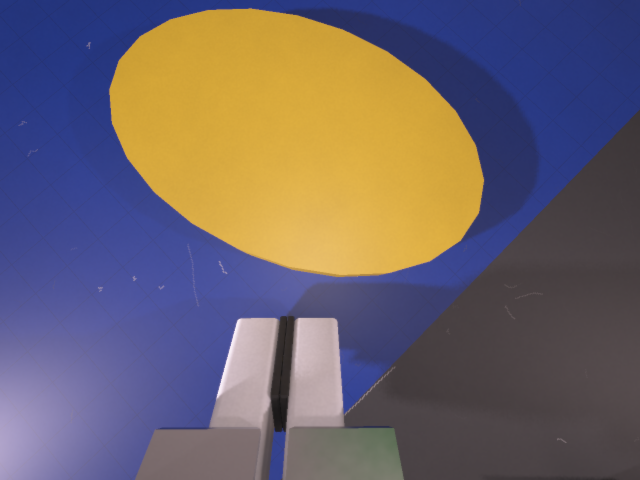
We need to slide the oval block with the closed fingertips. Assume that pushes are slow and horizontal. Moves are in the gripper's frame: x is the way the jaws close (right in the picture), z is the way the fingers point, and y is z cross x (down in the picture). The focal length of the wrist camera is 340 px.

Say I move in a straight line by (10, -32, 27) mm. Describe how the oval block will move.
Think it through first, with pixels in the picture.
The push goes from (288, 333) to (319, 210).
In the picture, it goes mostly up.
The center of mass is at (295, 146).
The push's line passes right of the center of mass.
Pushing up, right of the center of mass, turns it counterclockwise.
Answer: It slides, and turns counterclockwise by about 15° (seen from above).
